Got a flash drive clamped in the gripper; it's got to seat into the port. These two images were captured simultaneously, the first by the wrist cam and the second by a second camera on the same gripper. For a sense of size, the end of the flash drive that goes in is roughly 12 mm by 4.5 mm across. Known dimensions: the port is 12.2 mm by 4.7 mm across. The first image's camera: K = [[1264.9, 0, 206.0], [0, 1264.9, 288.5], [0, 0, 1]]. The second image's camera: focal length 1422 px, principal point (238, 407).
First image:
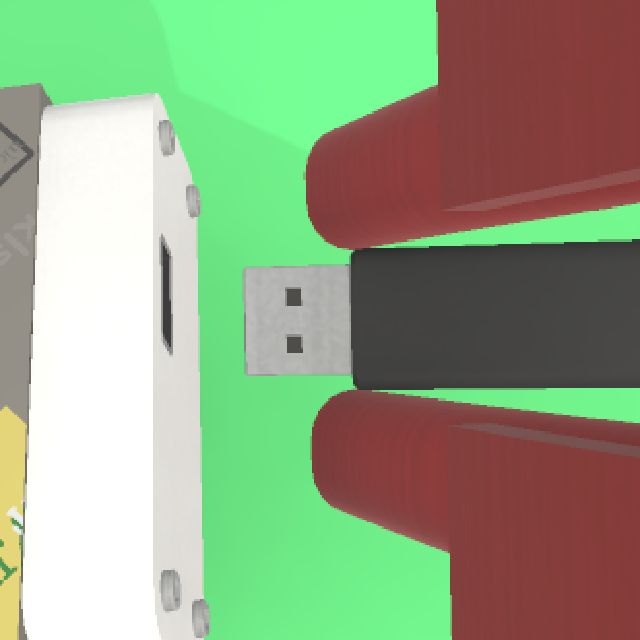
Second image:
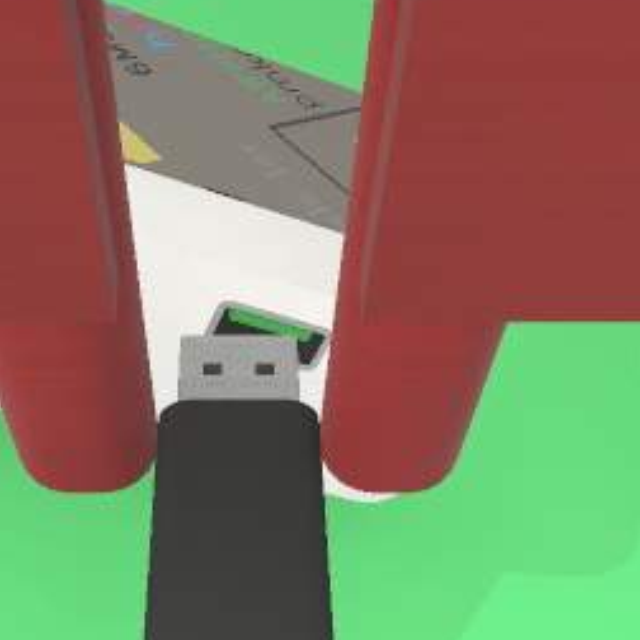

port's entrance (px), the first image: (166, 294)
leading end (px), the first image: (246, 321)
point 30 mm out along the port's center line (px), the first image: (421, 269)
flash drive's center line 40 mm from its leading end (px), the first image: (616, 314)
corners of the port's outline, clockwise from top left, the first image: (162, 240), (170, 257), (171, 349), (162, 334)
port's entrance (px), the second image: (268, 336)
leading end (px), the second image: (238, 351)
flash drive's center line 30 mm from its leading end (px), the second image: (238, 560)
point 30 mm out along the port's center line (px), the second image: (296, 530)
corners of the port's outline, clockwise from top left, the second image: (226, 305), (326, 335), (309, 366), (210, 337)
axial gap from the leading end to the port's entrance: 10.1 mm
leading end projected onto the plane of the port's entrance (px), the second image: (232, 293)
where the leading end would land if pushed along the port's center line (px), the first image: (159, 329)
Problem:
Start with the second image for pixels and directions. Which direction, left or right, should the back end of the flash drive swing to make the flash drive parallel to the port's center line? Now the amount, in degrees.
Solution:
right, 4 degrees
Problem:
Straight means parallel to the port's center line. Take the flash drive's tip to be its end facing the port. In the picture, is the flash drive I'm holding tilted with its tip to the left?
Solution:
No
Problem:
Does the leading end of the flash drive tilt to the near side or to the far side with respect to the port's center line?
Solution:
far side
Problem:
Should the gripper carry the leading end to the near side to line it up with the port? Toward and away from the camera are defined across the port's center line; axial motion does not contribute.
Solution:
no
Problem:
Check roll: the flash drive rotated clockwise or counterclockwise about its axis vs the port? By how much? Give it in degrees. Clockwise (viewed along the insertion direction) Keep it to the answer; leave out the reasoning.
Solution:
counterclockwise, 23 degrees
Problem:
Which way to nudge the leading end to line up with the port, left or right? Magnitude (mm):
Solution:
right, 3.4 mm
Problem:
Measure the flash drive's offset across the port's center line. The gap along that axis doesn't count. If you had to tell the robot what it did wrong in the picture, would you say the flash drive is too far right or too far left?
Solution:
I'd say it's too far left.
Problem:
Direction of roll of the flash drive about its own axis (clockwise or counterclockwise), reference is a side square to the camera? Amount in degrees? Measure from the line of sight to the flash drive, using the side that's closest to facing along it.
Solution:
0 degrees
